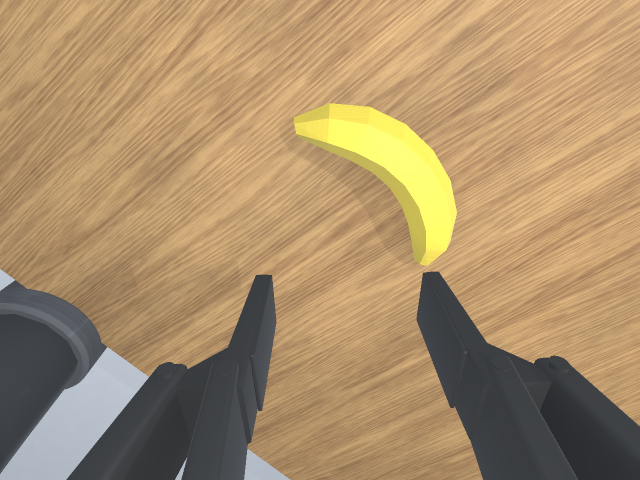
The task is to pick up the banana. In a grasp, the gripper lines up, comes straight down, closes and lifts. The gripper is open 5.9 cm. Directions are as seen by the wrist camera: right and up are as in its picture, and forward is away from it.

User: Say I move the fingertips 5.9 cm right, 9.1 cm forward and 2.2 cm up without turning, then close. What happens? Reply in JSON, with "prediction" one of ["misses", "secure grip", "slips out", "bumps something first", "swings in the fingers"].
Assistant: {"prediction": "secure grip"}
